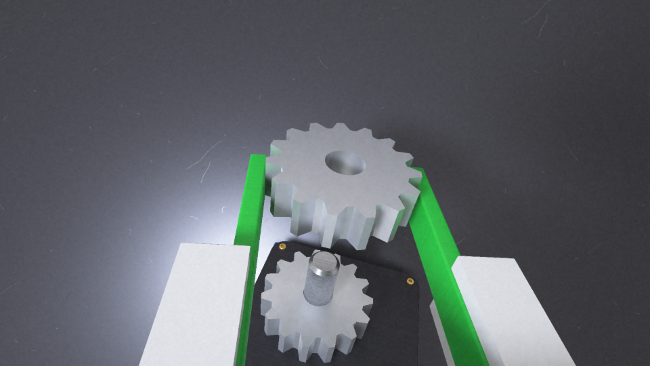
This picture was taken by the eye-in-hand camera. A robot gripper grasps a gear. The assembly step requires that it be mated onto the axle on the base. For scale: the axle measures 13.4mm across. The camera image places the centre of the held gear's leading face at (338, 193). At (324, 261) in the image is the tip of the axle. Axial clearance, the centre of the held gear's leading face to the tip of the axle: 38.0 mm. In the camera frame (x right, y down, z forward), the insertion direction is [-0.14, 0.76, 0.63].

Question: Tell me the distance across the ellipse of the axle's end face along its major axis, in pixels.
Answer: 24 px

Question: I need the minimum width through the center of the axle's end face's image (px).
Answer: 19 px

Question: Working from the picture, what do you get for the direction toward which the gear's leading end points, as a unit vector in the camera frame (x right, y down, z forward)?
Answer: [-0.14, 0.76, 0.63]

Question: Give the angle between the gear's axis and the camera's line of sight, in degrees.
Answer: 50 degrees

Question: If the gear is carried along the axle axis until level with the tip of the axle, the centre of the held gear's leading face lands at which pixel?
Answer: (324, 261)

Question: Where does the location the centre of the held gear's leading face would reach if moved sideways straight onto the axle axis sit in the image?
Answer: (339, 193)
